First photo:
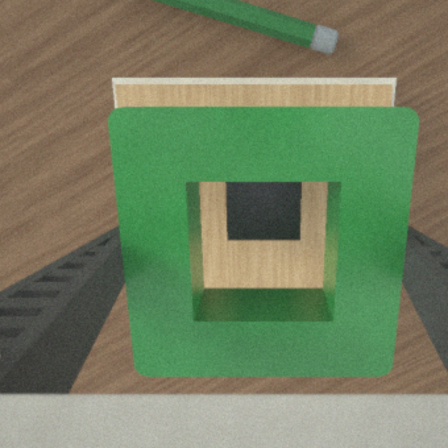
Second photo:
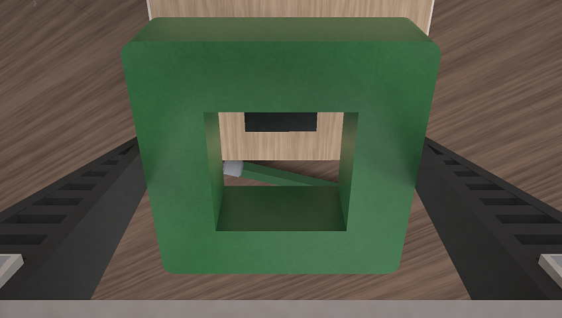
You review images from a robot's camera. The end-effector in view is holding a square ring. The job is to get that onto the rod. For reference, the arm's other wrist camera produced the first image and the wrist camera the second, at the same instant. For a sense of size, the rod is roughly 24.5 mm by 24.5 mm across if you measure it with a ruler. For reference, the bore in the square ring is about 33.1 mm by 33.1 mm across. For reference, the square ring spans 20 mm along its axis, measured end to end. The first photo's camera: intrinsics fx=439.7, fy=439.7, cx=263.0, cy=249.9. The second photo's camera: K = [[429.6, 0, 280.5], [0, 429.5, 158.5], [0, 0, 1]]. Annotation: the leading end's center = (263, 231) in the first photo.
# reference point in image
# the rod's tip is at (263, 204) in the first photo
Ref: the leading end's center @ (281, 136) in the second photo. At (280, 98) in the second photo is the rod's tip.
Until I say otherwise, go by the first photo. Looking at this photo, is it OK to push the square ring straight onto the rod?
Yes. It's lined up and straight, so push it straight on.

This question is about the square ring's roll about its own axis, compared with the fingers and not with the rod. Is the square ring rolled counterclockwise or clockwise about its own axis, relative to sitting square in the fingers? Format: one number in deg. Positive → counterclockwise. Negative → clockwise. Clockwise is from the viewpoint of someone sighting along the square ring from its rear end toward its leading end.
0
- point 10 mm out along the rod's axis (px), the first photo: (263, 211)
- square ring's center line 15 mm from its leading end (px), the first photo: (263, 248)
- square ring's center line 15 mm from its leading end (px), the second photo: (281, 165)
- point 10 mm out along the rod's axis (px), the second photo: (280, 111)
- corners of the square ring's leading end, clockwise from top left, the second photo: (145, 16), (416, 16), (382, 225), (179, 225)
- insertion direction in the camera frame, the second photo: [0.00, -0.52, 0.85]
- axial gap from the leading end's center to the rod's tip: 28 mm
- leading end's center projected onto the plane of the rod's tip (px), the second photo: (280, 95)
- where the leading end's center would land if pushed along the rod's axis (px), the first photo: (263, 207)
